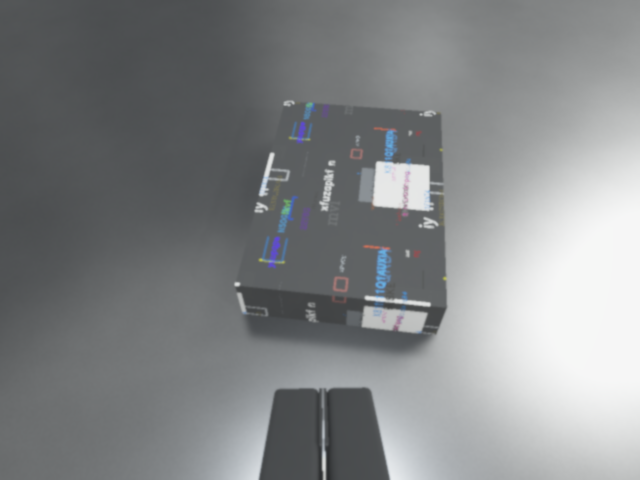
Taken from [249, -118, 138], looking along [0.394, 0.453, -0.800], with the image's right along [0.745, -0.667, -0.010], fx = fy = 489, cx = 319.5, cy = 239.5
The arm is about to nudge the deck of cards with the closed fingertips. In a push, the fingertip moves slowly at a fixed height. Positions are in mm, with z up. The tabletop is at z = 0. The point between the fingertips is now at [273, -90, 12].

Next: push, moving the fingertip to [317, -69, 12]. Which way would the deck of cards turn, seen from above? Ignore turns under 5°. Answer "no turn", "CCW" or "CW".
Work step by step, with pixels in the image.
The push goes from [323, 422] to [382, 272].
In the image, it goes mostly up.
The center of mass is at [351, 203]. Projected to the push's height, it's at [351, 196].
The push's line passes right of the center of mass.
Pushing up, right of the center of mass, turns it counterclockwise.
Answer: CCW

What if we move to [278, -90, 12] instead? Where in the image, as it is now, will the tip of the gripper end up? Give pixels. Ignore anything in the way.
[335, 410]

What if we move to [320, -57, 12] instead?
[362, 244]
